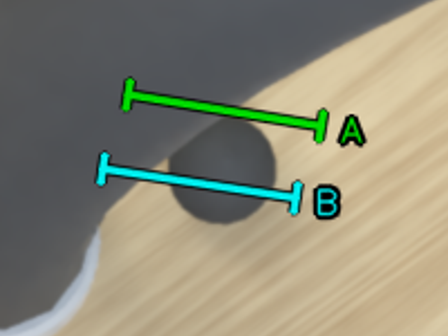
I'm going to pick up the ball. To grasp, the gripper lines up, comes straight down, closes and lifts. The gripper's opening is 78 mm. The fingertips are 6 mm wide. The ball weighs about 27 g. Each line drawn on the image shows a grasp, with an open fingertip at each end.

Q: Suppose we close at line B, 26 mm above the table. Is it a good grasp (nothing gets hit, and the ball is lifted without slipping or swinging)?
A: Yes.
